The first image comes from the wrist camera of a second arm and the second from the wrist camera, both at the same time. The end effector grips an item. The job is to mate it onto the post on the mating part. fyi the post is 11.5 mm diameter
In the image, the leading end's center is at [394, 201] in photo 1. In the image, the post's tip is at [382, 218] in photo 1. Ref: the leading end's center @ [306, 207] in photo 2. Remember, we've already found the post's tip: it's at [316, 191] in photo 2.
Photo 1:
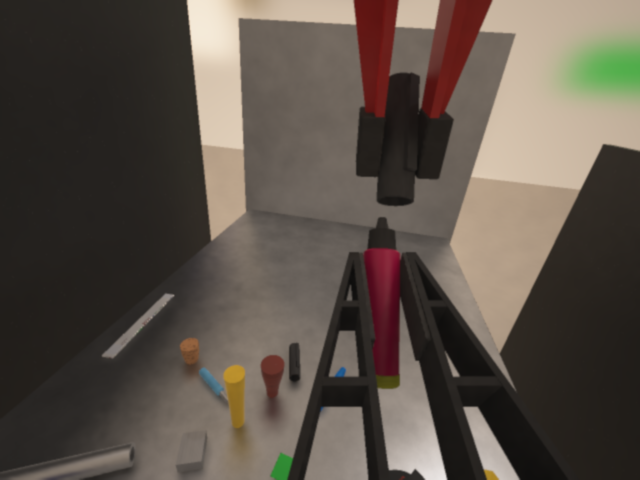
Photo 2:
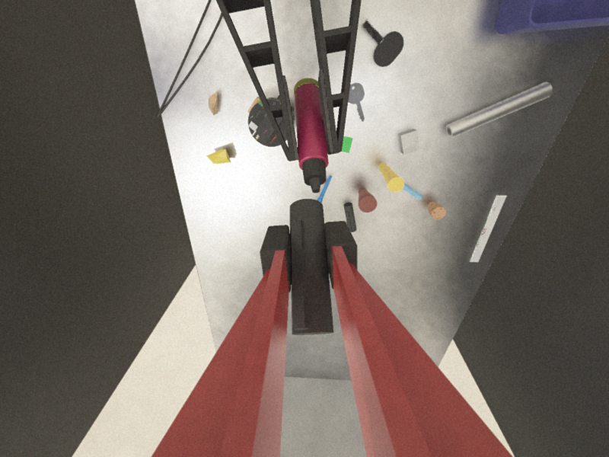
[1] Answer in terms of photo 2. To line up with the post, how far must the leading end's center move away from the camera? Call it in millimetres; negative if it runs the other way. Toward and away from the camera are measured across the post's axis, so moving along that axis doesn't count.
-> 0
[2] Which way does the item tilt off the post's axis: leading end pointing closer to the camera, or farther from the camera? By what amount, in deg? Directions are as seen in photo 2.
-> Farther, 5°
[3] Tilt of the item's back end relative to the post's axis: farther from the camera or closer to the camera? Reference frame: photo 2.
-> Closer
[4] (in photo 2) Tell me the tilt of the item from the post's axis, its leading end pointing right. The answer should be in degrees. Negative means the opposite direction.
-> 1
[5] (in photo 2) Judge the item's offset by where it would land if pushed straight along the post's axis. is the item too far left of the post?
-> yes
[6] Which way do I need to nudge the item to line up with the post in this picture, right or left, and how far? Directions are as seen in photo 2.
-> Right, 5 mm
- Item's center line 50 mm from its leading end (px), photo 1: [399, 90]
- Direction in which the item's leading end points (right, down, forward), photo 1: [-0.08, 0.99, -0.14]
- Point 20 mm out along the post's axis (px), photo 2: [319, 232]
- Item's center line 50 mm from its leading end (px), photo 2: [312, 325]
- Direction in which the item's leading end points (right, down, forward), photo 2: [-0.04, -0.90, 0.42]
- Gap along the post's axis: 8 mm
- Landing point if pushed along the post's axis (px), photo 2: [305, 192]
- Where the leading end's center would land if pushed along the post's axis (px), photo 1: [394, 219]
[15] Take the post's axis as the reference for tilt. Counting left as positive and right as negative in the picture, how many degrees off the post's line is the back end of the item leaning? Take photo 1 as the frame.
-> -2°
